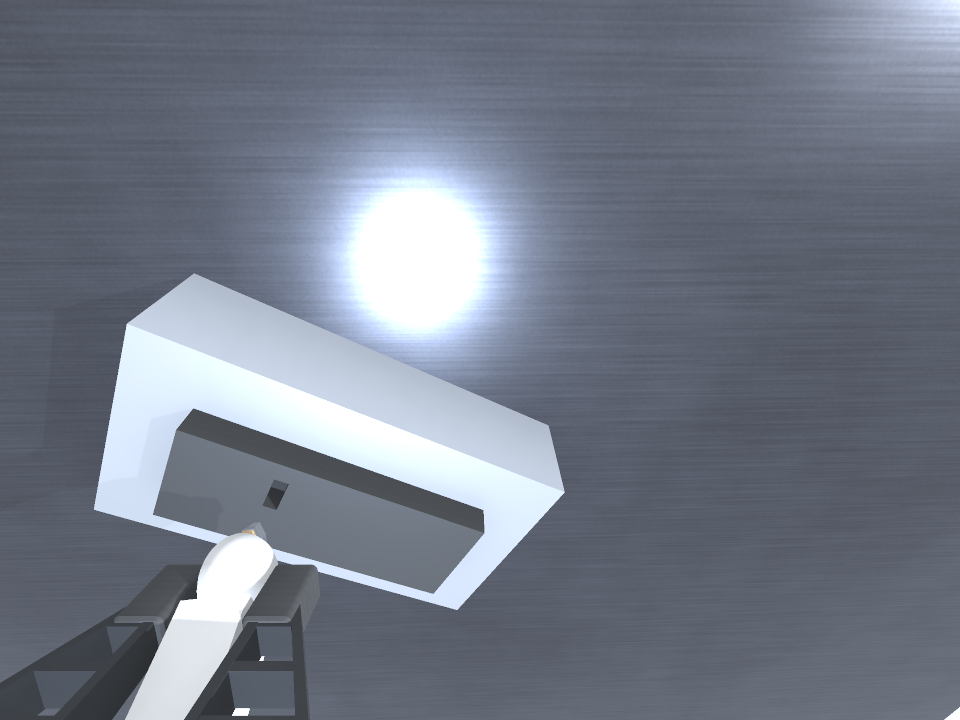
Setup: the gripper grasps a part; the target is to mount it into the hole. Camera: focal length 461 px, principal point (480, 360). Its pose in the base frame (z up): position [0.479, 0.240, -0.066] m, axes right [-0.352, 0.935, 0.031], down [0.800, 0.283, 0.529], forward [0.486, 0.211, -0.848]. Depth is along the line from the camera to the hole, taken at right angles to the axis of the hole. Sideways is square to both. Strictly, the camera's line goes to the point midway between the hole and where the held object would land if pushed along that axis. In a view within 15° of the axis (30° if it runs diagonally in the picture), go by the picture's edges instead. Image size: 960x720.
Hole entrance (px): (275, 495)
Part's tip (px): (260, 528)
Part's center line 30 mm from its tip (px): (205, 677)
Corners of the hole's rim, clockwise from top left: (274, 479), (288, 484), (276, 510), (262, 505)
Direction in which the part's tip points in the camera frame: [-0.08, -0.55, 0.83]
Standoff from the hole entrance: 10.8 mm
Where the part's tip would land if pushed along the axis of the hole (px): (277, 490)

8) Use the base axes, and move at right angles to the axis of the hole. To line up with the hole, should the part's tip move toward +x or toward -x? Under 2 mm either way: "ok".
ok

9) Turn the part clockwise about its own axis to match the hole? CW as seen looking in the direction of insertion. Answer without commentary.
Yes

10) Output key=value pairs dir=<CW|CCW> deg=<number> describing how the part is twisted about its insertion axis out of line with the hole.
dir=CCW deg=32.8

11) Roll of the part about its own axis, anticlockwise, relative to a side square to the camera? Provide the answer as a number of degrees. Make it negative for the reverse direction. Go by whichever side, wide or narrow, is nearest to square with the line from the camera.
30.0

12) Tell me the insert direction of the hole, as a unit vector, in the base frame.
[0.00, 0.00, -1.00]

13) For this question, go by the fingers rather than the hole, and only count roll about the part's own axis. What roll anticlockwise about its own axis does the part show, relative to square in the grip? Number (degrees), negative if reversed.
3.7

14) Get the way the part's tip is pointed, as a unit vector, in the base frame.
[-0.01, -0.06, -1.00]

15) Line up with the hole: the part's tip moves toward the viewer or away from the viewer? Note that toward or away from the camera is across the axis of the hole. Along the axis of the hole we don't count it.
Away

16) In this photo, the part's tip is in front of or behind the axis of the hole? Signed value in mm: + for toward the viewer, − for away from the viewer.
1.6

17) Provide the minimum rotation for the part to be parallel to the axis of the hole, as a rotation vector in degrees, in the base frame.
[3, 0, 0]

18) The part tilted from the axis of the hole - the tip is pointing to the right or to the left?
Left

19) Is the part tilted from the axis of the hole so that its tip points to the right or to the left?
Left
